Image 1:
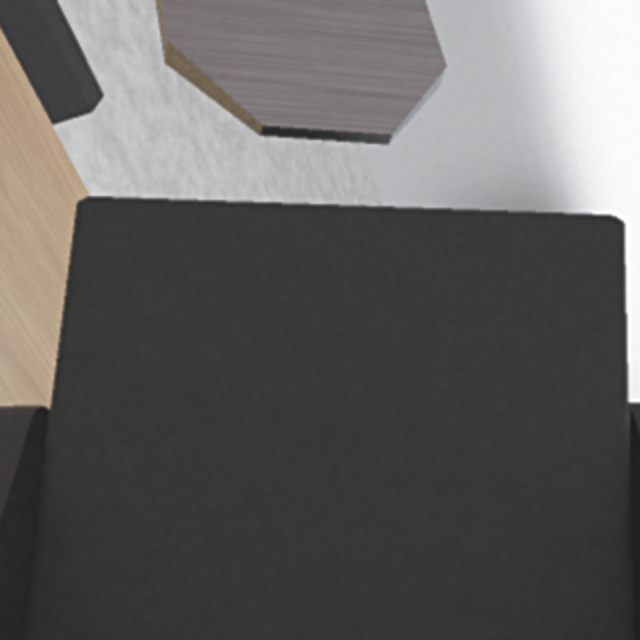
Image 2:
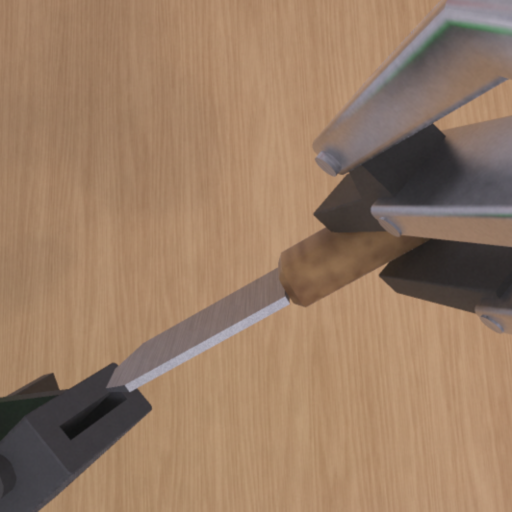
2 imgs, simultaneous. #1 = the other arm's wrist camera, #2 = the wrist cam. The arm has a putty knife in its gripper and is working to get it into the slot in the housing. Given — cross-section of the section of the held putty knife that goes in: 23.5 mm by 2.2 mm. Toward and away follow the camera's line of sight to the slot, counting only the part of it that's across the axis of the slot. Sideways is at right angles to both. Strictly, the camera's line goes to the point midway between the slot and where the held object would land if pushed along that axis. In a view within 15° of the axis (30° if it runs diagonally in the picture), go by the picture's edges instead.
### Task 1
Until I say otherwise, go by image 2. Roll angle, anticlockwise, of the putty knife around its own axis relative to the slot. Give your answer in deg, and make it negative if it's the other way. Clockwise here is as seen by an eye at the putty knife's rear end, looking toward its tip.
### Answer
+17
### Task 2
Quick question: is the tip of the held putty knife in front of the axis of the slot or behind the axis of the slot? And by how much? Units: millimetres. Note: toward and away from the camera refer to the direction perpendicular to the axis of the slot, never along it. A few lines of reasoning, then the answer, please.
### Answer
Image 2: tip at (111, 379), slot at (95, 411)
Image 1: tip at (327, 135), slot at (350, 260)
Let g be the gap along the axis, d the offset away from image 2's camera, and s the offset downward in image 2
s ≈ -3.1 mm
In image 2 it looks 8.4 mm out along the axis: 0.74 g + 0.67 d + 0.01 s = 8.4
In image 1 it looks -2.4 mm across the axis (right is positive): -1.0 d - 0.08 s = -2.4
Solving: g = 9.0 mm, d = 2.6 mm
Answer: 2.6 mm behind
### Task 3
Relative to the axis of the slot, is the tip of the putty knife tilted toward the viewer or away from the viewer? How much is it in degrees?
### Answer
12 degrees toward
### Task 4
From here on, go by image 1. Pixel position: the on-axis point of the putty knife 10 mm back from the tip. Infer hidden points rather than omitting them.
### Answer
(306, 48)
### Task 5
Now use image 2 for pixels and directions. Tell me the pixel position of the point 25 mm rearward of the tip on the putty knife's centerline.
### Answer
(191, 335)
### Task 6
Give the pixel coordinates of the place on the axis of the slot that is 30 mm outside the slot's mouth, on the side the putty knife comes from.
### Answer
(164, 345)
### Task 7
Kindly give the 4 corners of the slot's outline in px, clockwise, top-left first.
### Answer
(59, 426), (117, 386), (127, 399), (70, 440)
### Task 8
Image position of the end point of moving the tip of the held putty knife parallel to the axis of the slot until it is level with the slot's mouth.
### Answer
(92, 398)
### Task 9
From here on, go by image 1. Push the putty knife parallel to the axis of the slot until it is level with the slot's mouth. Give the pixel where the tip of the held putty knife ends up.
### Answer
(320, 239)
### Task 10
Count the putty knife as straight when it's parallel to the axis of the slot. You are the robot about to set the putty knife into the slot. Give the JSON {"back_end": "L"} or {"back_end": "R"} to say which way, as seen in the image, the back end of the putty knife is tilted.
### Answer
{"back_end": "L"}
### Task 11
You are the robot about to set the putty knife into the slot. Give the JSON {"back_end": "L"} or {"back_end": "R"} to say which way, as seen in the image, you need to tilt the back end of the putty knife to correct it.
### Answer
{"back_end": "R"}
